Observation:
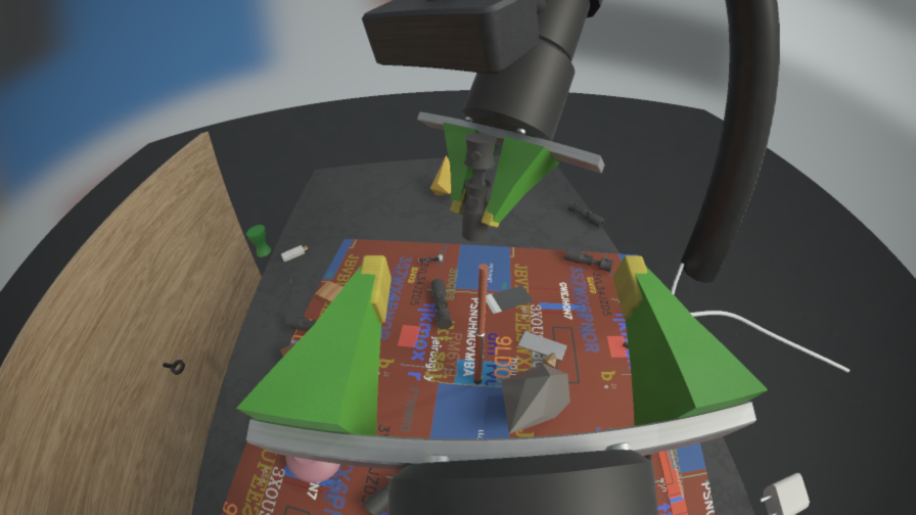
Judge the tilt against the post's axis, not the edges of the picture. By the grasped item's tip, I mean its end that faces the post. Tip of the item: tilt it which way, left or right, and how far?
2° to the right
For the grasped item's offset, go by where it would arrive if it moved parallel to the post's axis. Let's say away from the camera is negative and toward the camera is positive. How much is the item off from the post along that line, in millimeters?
-4.5 mm
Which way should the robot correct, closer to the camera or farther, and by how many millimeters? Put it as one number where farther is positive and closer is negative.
-4.5 mm
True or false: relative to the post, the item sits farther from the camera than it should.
True
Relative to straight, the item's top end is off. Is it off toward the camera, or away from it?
away
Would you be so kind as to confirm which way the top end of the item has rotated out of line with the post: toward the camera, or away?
Away
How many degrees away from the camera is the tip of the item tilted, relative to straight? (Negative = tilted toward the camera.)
-2°
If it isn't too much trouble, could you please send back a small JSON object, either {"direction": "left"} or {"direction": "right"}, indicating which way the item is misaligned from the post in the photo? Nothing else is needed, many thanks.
{"direction": "left"}
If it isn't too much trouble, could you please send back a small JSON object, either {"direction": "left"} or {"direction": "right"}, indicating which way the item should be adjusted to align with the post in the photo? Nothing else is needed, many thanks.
{"direction": "right"}
